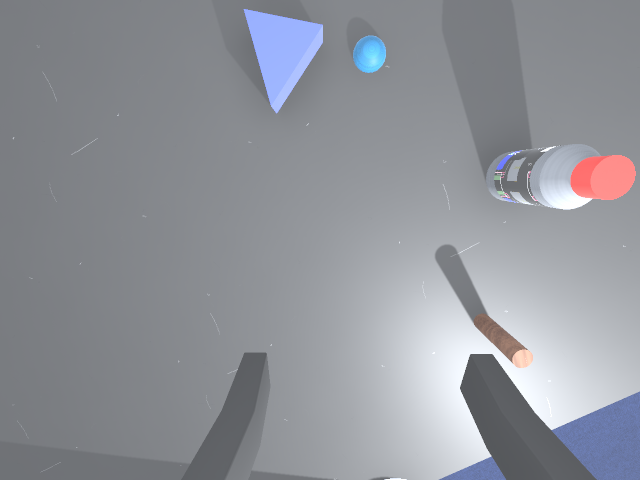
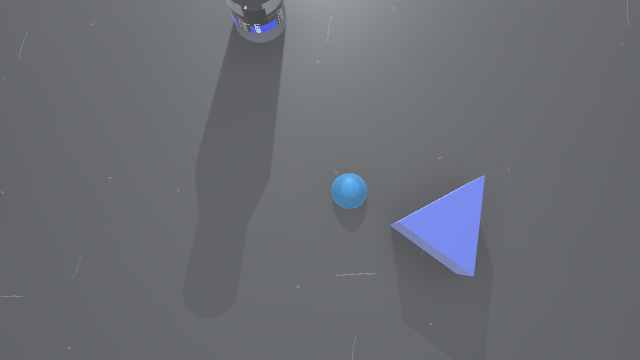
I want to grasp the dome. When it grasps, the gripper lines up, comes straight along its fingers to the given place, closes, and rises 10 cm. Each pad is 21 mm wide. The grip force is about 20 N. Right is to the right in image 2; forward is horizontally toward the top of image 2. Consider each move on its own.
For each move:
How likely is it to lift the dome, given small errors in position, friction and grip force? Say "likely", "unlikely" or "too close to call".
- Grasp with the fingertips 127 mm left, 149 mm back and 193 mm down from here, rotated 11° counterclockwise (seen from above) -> too close to call
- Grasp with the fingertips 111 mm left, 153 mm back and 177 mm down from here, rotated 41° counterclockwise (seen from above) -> unlikely
